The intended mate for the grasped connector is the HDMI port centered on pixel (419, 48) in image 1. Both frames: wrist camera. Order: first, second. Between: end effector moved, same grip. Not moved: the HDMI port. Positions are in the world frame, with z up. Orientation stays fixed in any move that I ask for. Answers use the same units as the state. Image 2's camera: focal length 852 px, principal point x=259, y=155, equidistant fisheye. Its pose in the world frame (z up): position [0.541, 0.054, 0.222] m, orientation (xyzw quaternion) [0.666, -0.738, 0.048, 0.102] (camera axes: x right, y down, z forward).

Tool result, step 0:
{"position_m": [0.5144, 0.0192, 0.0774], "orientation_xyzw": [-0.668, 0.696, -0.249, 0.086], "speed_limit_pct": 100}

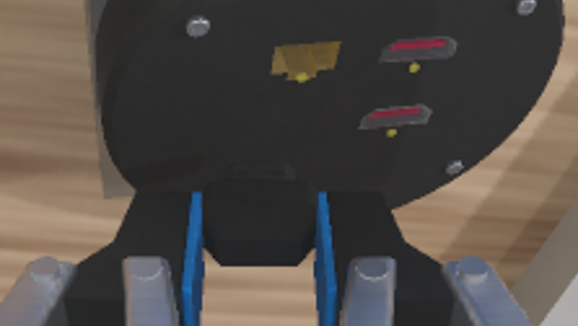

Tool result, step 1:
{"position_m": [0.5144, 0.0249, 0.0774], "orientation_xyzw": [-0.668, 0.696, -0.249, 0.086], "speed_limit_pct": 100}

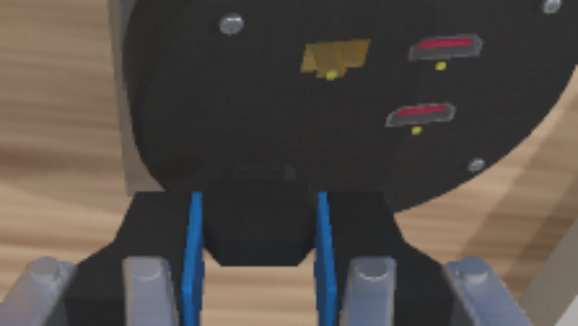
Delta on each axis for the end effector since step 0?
[0.0000, 0.0057, 0.0000]
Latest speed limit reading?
100%
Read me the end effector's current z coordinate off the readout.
0.0774 m
